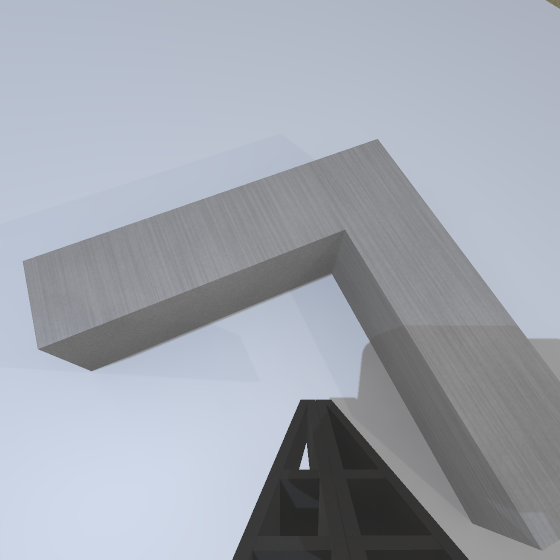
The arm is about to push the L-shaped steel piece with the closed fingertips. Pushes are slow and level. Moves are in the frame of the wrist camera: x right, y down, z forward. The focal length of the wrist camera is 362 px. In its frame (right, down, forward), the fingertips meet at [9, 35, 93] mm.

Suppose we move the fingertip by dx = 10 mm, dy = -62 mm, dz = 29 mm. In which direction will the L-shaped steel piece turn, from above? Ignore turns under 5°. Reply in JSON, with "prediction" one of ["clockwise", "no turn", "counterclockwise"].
{"prediction": "no turn"}
